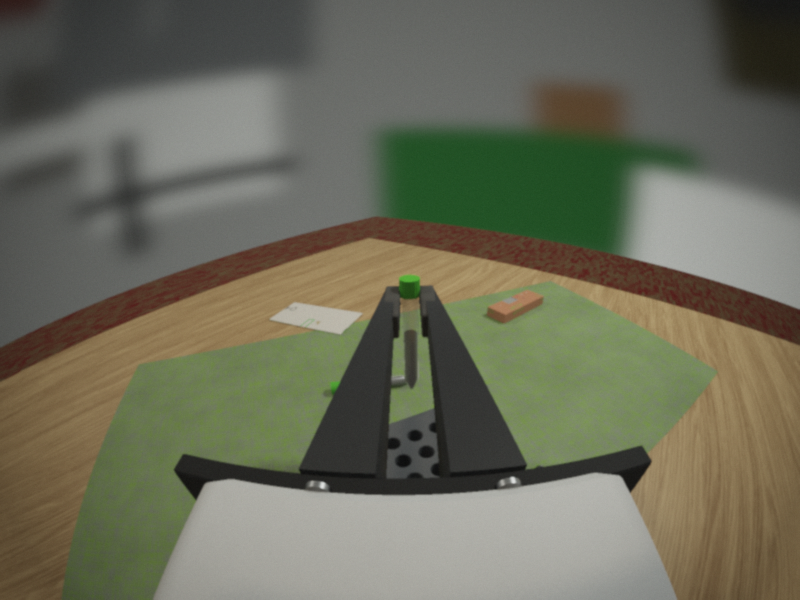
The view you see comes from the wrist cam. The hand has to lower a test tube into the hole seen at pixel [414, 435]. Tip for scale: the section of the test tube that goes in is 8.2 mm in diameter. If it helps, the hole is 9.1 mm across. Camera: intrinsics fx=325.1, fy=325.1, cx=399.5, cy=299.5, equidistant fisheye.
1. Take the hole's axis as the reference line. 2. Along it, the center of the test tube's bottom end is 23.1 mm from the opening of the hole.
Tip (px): [411, 388]
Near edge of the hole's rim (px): [415, 440]
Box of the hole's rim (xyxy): [407, 429, 422, 440]
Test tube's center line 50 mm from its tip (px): [410, 310]
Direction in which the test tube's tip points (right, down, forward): [0.03, 0.91, 0.41]
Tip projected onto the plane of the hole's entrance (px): [412, 417]
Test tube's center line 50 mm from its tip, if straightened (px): [409, 310]
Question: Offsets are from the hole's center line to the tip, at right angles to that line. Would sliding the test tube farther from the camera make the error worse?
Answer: Yes
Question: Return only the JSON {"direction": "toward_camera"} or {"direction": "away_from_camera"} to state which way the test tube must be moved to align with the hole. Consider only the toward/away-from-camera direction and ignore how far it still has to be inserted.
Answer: {"direction": "toward_camera"}
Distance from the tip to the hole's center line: 15.5 mm
